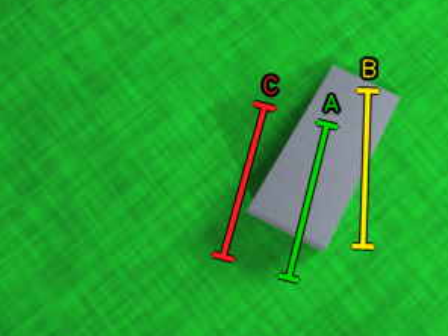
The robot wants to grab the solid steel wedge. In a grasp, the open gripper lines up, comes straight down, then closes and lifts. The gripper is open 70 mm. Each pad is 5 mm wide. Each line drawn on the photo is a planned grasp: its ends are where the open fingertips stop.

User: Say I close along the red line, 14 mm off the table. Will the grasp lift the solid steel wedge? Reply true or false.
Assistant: false
